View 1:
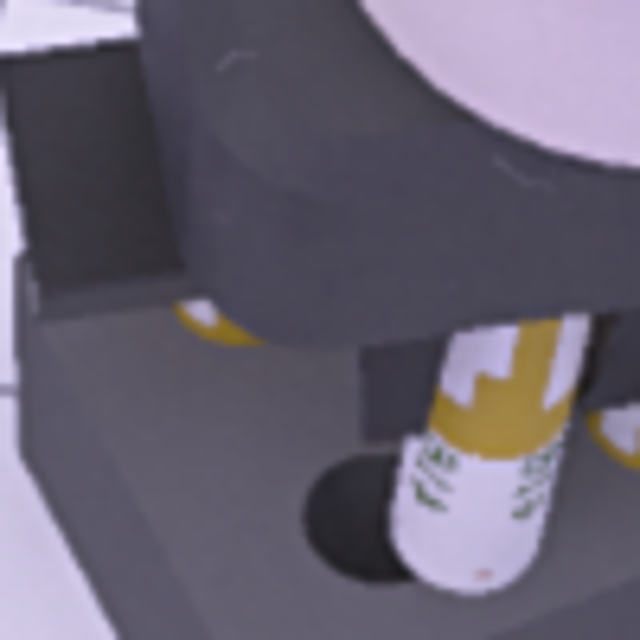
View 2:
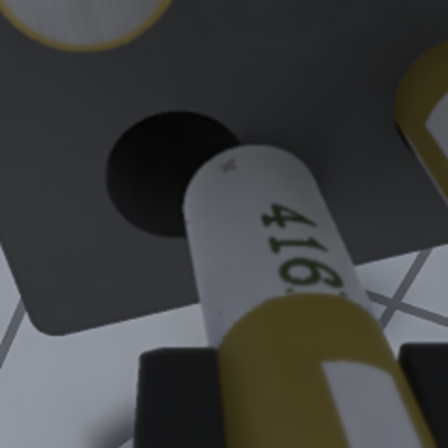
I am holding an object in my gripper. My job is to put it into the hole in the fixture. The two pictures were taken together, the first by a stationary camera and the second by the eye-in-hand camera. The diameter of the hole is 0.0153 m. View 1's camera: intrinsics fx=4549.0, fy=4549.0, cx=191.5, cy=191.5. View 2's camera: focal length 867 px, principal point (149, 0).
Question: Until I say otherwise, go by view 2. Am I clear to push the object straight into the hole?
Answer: Not yet. Swing the object's rear end 3° to the left, pivoting on its tip. Move the object 7.2 mm to the left and 4.2 mm toward the viewer. Then push it straight in.
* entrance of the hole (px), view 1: (380, 518)
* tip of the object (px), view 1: (465, 530)
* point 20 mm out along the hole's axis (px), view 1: (390, 402)
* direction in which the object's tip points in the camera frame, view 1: [-0.06, 0.59, 0.80]
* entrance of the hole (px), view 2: (177, 176)
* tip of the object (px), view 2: (250, 202)
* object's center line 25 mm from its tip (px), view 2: (306, 379)
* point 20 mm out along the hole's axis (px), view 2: (189, 300)
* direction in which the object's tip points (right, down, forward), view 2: [-0.07, -0.34, 0.94]
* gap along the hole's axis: 0.5 mm
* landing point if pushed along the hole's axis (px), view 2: (249, 200)
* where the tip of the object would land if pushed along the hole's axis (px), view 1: (464, 533)
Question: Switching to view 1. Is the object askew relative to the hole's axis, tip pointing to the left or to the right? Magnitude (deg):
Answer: left, 3°
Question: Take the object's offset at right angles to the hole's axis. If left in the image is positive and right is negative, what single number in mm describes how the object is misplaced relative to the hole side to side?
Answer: -8.3 mm
